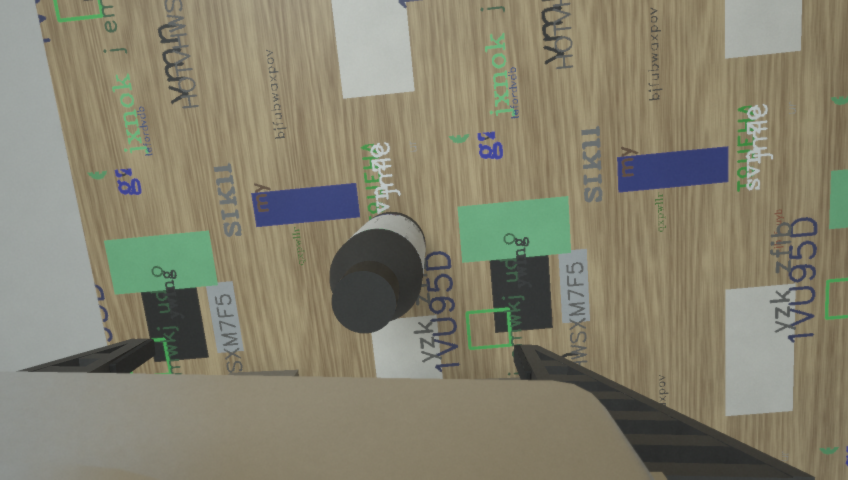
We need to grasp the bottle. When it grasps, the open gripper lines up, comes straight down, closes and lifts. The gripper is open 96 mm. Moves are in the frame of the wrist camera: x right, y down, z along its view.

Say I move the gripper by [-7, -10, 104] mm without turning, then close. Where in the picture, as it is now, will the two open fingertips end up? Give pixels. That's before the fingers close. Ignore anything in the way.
[259, 279] and [459, 282]

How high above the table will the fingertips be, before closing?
120 mm

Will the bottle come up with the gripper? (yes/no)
yes
